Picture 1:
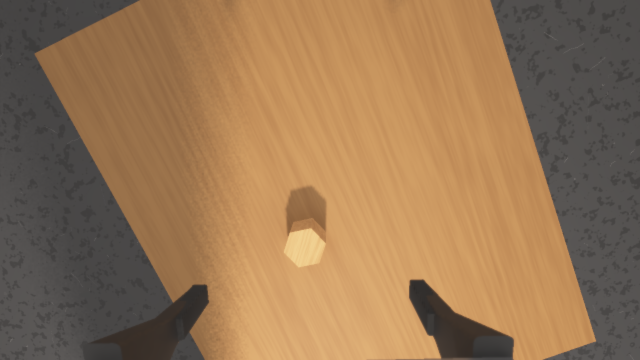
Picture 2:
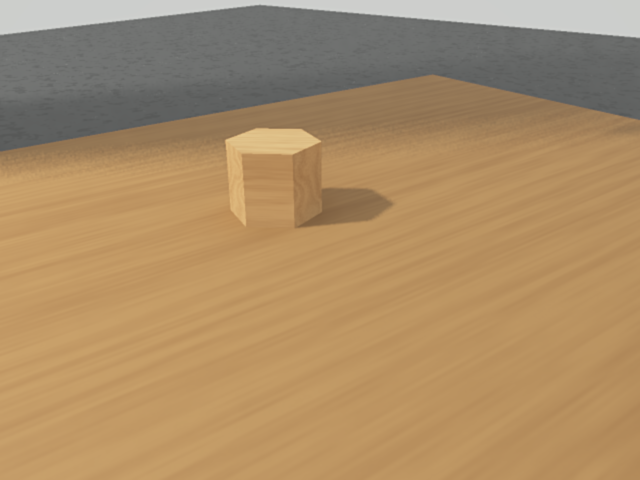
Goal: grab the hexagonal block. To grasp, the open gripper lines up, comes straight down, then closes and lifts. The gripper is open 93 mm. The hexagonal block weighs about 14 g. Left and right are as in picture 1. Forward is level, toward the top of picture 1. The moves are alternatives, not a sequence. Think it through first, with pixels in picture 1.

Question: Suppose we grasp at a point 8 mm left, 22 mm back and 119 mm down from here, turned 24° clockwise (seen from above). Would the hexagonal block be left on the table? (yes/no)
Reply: Open fingertips: (257, 221) and (355, 260)
Their height above the table: 13 mm
Way in: clear.
The fingers overlap it by 15 mm from their tips.
Width at the pads: 31 mm
Once gripped, the pads press on it about 5° from head-on.
Weight: about 14 g
Center of mass: (305, 241), 1 mm horizontally from the middle of where it's gripped
The pads can hold that.
Answer: no

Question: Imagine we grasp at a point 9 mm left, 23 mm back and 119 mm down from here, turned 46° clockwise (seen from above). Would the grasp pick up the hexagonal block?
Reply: Open fingertips: (266, 205) and (343, 276)
Their height above the table: 13 mm
Way in: clear.
The fingers overlap it by 15 mm from their tips.
Width at the pads: 35 mm
Once gripped, the pads press on it head-on.
Weight: about 14 g
Center of mass: (305, 241), 1 mm horizontally from the middle of where it's gripped
The pads can hold that.
Answer: Yes.
